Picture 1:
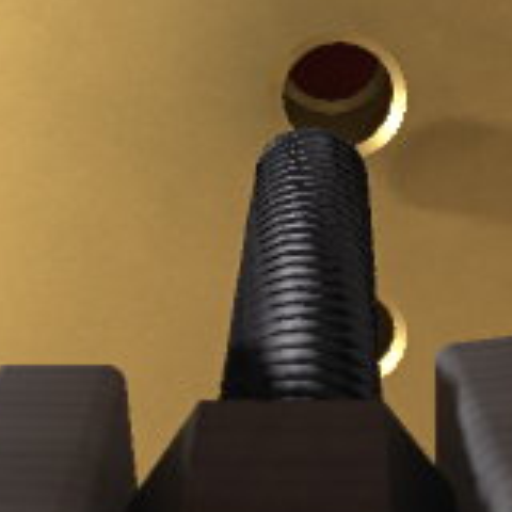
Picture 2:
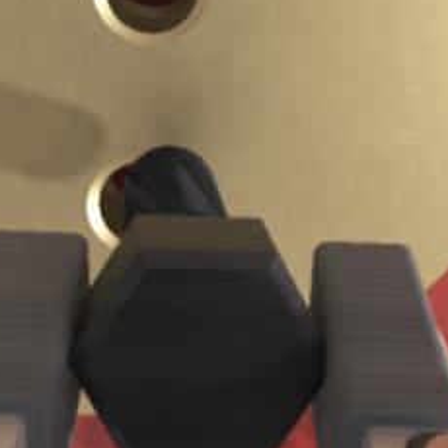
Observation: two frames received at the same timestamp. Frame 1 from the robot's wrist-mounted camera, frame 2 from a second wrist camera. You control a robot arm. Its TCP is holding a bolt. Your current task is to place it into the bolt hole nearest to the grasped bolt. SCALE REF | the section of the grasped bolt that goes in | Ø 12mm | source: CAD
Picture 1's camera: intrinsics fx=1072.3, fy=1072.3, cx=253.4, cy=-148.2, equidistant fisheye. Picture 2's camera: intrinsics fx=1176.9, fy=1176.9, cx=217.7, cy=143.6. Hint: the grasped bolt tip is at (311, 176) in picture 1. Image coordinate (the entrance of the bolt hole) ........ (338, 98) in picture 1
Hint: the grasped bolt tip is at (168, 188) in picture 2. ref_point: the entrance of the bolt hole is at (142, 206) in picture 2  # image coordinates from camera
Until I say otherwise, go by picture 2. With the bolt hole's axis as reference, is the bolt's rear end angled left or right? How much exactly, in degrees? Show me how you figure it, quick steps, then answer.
Tip at (168, 188)
50 mm back along its center line: (194, 319)
If it were straight, that would be at (169, 374)
The difference has a component of 22.9 px right
At about 11.34 px/mm, that's 22.9 / 11.34 = 2.0 mm
Its rear end leans asin(2.0 / 50) = 2° that way, so its tip points left
Answer: right, 2°
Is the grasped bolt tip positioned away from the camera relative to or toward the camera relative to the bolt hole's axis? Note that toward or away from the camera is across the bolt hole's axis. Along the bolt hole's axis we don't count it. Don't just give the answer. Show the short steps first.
Picture 2: tip at (168, 188), bolt hole at (142, 206)
Picture 1: tip at (311, 176), bolt hole at (338, 98)
Let g be the gap along the axis, d the offset away from picture 2's camera, and s the offset to the right in picture 2
s ≈ 3.4 mm
In picture 2 it looks -2.5 mm out along the axis: 0.34 g + 0.94 d - 0.03 s = -2.5
In picture 1 it looks 7.7 mm out along the axis: 0.28 g - 0.95 d - 0.11 s = 7.7
Solving: g = 9.1 mm, d = -5.8 mm
Answer: toward
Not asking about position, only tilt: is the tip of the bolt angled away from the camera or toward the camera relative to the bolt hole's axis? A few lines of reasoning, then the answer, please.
If it were straight, the bolt would be seen about 19° from end-on
It's seen about 14° from end-on
Its rear end leans 19 - 14 = 5° toward the camera, so its tip points away from the camera
Answer: away
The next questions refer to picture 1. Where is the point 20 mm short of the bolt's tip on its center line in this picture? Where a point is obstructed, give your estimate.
(307, 275)
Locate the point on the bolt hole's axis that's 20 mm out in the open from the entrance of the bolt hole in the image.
(348, 156)
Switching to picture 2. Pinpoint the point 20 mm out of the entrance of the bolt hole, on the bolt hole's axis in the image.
(139, 262)
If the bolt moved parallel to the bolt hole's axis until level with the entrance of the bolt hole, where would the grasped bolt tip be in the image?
(168, 166)
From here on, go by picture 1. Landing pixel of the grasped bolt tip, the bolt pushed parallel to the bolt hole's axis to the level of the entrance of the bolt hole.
(309, 149)
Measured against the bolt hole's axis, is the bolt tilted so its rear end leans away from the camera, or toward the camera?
away
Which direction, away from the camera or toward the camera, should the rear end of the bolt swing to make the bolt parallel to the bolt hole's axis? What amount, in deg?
toward, 6°
